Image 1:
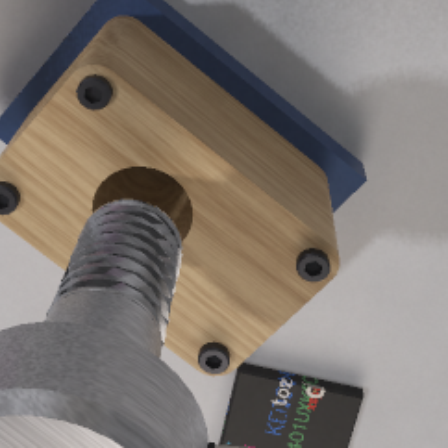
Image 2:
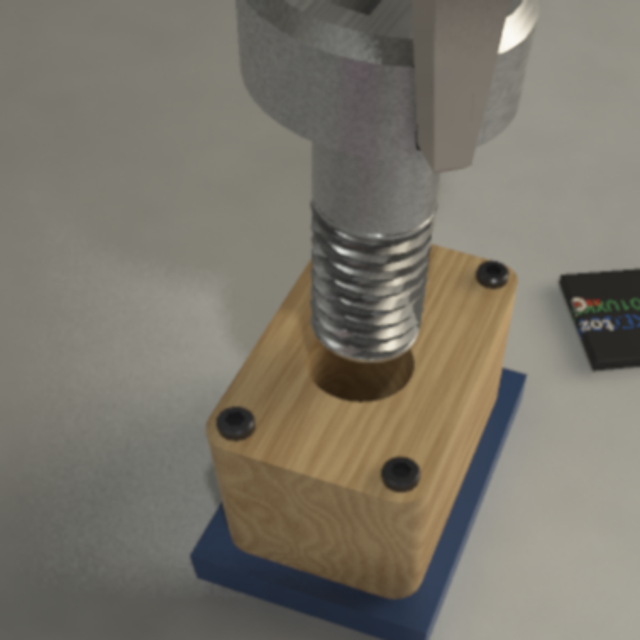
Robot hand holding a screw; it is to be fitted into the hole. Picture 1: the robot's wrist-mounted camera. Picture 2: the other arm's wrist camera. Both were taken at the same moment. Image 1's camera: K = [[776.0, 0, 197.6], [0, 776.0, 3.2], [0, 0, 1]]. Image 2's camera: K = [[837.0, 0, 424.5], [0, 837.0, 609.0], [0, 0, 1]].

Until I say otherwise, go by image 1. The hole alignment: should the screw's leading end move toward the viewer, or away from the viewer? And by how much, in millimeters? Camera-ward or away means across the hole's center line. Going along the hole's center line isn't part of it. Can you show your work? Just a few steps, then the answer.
Image 1: leading end at (133, 240), hole at (142, 212)
Image 2: leading end at (365, 326), hole at (360, 362)
Let g be the gap along the axis, d the offset away from image 1's camera, and s the offset to the right in image 1
s ≈ -0.2 mm
In image 1 it looks 5.5 mm out along the axis: 0.54 g + 0.84 d = 5.5
In image 2 it looks 6.3 mm out along the axis: 0.72 g + 0.04 d + 0.69 s = 6.3
Solving: g = 8.9 mm, d = 0.8 mm
So: 0.8 mm toward

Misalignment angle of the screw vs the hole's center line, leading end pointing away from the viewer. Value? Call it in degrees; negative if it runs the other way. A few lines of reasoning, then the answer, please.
If it were straight, the screw would be seen about 34° from end-on
It's seen about 38° from end-on
Its tail end leans 38 - 34 = 4° away from the viewer, so its leading end points toward the viewer
So: -4

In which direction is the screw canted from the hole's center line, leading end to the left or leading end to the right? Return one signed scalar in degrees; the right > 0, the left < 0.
+1
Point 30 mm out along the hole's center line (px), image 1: (114, 309)
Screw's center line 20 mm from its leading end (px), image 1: (110, 313)
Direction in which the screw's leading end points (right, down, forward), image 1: [0.11, -0.32, 0.94]
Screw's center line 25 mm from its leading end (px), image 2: (374, 199)
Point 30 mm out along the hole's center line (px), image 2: (359, 219)
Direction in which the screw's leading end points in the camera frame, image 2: [-0.12, 0.49, 0.86]
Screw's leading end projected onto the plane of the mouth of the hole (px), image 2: (365, 362)
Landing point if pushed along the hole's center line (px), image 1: (140, 216)
